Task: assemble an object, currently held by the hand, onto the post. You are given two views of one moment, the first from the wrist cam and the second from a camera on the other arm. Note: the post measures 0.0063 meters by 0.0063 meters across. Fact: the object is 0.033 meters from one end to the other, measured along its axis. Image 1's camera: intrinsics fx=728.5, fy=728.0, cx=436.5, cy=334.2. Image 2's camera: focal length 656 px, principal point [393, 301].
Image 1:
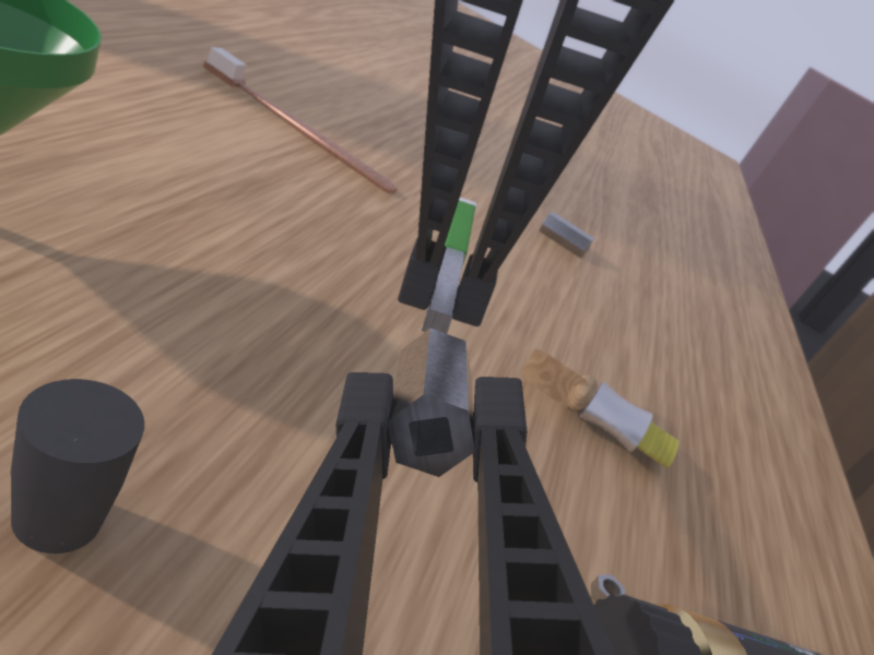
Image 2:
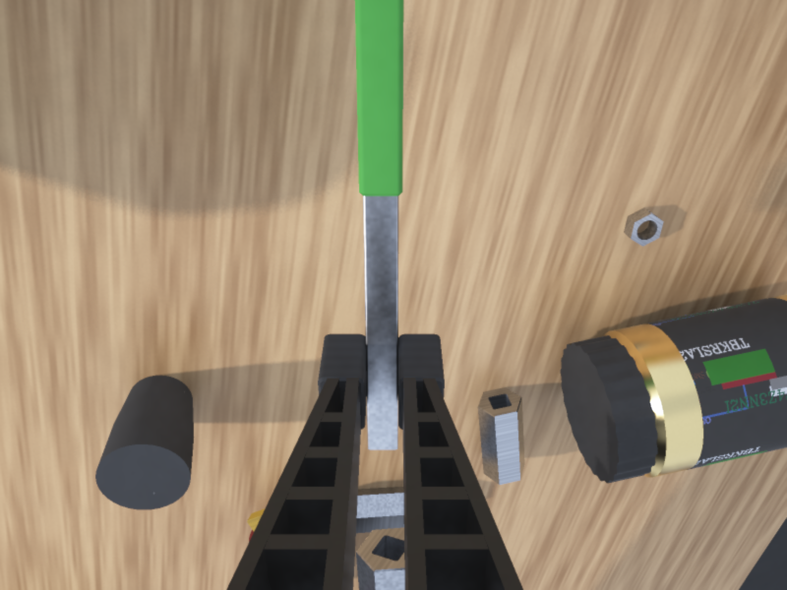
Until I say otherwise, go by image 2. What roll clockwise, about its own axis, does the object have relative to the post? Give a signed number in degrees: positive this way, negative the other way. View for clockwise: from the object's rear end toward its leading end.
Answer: -27

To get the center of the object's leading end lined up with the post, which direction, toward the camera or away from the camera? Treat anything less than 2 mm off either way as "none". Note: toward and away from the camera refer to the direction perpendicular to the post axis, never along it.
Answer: Away

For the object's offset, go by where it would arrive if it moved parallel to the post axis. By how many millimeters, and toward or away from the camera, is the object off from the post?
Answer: 3 mm toward the camera.

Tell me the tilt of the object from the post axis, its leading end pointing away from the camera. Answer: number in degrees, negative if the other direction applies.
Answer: 4

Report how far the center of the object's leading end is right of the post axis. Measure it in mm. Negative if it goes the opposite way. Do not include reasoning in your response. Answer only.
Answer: 2

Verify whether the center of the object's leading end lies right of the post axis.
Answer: Yes

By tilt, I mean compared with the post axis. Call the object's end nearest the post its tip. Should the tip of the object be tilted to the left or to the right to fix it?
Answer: The tip should be tilted to the right.

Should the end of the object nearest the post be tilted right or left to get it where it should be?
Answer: right
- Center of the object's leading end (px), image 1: [436, 362]
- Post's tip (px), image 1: [436, 323]
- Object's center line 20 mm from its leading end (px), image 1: [433, 403]
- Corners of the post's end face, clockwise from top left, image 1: [428, 308], [453, 316], [445, 338], [421, 331]
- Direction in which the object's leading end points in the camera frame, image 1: [0.03, -0.34, 0.94]
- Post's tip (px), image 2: [383, 440]
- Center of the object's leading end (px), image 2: [390, 547]
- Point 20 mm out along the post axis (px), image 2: [383, 514]
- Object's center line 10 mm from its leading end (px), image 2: [392, 583]
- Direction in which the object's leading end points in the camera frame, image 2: [-0.05, -0.94, -0.34]
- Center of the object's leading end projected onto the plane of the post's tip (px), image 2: [390, 448]
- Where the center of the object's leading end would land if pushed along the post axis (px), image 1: [446, 315]
